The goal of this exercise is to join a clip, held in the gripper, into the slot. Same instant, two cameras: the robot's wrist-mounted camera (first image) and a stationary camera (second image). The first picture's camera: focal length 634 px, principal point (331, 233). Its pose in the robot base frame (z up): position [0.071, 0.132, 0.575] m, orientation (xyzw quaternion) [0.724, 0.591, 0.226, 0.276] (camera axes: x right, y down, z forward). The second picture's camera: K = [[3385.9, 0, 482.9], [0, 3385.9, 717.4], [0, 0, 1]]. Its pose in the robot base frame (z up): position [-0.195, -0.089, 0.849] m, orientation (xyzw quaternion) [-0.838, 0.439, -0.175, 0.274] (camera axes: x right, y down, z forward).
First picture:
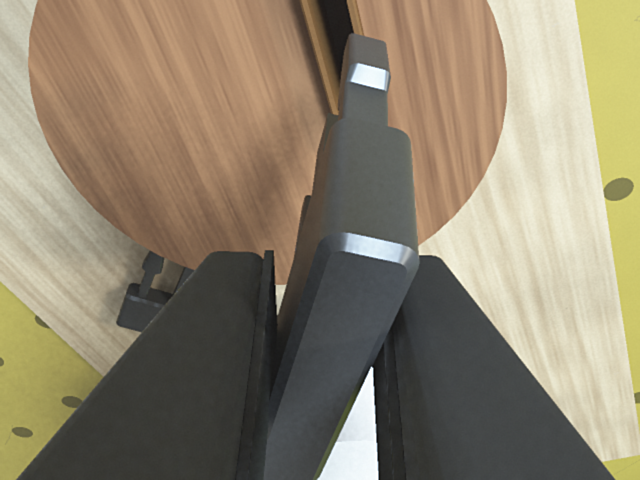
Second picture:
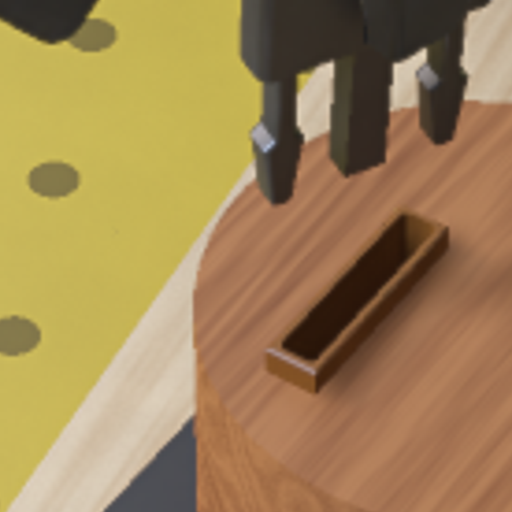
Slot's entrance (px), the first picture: (342, 60)
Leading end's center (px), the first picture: (339, 135)
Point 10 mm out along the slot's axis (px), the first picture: (342, 87)
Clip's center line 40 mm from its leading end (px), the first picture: (321, 346)
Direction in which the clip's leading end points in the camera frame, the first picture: [0.06, -0.66, 0.75]
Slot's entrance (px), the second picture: (359, 286)
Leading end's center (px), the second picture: (356, 161)
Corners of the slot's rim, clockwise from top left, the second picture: (403, 210), (438, 227), (313, 364), (277, 346)
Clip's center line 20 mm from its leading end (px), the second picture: (363, 65)
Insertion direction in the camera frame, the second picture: [-0.05, 0.61, 0.79]
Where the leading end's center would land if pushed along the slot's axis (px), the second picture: (352, 295)
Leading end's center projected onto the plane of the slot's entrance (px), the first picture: (338, 49)

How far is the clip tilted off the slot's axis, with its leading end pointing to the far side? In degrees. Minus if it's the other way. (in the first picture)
+0.6

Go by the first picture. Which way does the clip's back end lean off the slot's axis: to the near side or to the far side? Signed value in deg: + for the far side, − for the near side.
-0.6

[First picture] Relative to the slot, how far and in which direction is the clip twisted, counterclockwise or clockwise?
It's twisted 27.3° clockwise.

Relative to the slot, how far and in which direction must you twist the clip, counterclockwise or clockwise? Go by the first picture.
Twist it 27.3° counterclockwise.

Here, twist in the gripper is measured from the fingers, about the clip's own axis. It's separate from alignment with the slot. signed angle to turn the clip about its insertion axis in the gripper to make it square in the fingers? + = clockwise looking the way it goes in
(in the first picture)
-12.4°

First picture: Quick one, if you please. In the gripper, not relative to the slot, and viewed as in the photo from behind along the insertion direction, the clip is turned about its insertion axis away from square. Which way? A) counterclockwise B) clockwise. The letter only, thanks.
B

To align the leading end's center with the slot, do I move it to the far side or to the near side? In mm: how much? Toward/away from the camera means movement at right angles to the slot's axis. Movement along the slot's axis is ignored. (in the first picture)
Far side, 2.2 mm

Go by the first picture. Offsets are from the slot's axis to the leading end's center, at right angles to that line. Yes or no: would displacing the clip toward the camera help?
No

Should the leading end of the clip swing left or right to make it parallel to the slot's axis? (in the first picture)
Left

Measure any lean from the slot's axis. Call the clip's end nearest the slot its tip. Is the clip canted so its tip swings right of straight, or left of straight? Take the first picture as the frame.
Right
